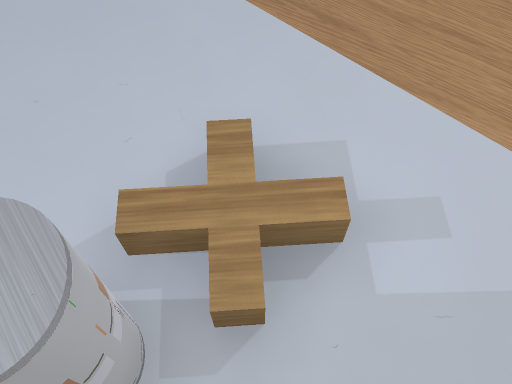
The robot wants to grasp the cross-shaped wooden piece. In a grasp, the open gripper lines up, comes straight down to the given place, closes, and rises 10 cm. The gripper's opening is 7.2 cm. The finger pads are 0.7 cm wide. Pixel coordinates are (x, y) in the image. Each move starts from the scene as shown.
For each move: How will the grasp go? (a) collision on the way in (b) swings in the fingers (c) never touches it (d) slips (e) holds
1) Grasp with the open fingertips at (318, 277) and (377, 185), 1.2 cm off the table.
d
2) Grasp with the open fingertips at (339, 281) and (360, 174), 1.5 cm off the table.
d
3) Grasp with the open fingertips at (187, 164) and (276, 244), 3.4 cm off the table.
c
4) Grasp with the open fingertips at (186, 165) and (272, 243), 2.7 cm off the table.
e
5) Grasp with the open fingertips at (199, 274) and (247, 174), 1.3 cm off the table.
a
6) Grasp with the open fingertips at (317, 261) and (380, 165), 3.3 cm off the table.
c
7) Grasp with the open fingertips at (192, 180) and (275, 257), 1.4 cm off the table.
e
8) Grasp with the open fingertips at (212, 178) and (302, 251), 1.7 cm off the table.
a
